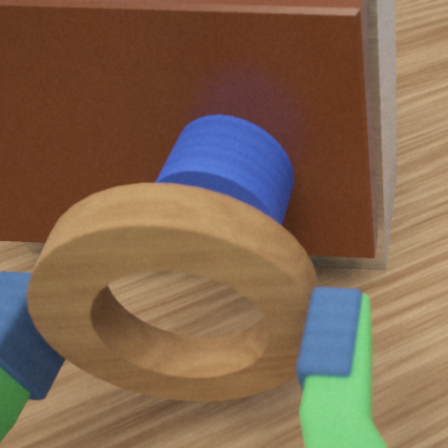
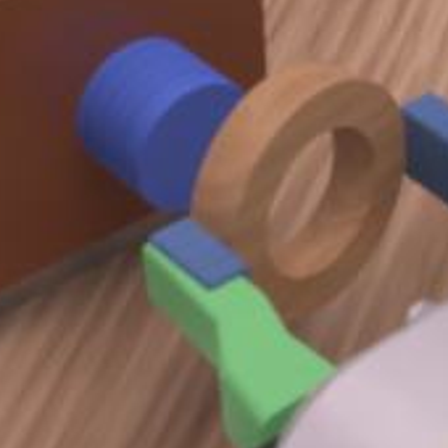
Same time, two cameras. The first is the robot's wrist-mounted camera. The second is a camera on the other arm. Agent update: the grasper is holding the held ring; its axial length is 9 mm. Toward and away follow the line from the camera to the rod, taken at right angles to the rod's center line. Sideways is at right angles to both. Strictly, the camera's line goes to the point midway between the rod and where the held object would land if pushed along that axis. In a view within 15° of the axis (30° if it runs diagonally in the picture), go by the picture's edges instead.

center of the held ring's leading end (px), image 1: (192, 288)
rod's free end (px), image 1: (214, 223)
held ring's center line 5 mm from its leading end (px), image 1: (188, 310)
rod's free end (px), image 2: (198, 148)
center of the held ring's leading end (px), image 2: (280, 181)
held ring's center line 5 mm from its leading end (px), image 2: (303, 193)
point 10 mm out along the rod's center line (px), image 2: (235, 176)
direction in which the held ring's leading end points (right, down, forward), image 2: [-0.81, -0.38, 0.44]
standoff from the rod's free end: 19.1 mm
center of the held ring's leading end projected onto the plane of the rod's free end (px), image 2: (208, 128)
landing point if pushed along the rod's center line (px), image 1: (222, 212)
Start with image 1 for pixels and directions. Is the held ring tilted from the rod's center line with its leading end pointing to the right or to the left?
left
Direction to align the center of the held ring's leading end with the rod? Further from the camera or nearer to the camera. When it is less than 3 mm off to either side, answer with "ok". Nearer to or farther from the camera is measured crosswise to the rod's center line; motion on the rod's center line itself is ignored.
further
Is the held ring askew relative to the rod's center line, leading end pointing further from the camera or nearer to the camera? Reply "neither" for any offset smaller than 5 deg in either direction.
further
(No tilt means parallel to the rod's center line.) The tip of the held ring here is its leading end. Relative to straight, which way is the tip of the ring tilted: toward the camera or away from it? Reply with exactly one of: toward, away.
away
